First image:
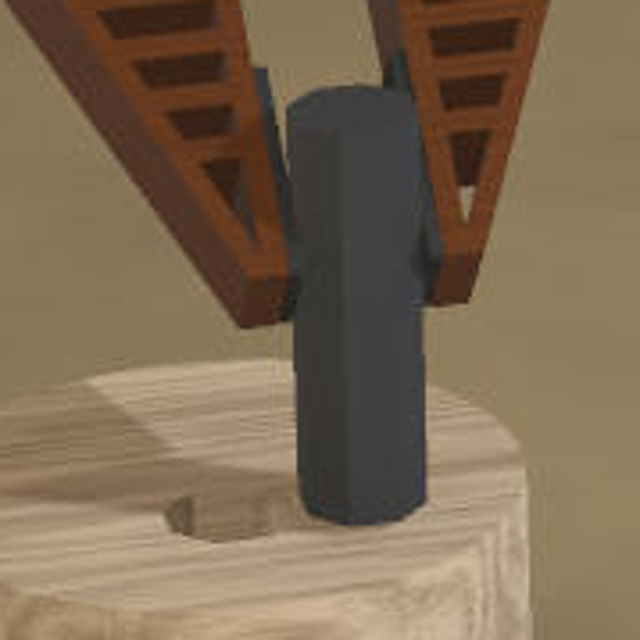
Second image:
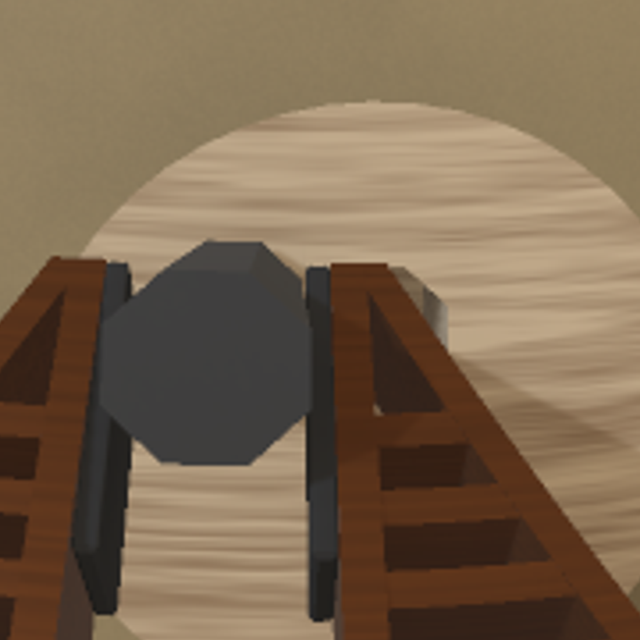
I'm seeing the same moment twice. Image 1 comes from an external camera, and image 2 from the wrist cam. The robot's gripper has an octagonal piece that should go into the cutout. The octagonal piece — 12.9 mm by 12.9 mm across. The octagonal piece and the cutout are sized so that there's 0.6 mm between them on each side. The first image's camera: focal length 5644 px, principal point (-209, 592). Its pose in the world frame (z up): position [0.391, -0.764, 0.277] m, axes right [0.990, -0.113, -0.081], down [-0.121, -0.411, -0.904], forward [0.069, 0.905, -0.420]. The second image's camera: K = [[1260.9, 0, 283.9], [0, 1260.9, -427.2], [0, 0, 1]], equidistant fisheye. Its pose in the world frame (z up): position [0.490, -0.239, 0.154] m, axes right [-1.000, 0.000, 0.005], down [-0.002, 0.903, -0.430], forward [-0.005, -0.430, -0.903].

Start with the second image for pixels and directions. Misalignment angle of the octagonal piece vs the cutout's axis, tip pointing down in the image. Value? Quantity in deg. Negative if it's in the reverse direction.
2
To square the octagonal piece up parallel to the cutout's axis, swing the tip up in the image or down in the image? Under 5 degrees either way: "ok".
ok
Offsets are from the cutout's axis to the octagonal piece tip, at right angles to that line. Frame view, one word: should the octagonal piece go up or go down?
down
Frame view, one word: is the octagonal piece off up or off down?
up
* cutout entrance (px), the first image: (231, 513)
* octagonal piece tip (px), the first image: (362, 498)
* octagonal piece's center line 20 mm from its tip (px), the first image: (358, 328)
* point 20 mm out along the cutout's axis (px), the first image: (222, 341)
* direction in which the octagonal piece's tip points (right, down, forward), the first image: [0.07, 0.89, 0.46]
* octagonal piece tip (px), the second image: (233, 305)
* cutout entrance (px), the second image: (375, 336)
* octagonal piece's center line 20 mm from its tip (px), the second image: (223, 327)
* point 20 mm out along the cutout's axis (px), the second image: (393, 373)
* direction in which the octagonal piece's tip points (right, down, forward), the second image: [0.00, 0.47, 0.88]
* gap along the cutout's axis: 1.6 mm
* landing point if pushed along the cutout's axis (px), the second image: (233, 303)
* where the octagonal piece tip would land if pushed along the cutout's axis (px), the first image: (363, 511)
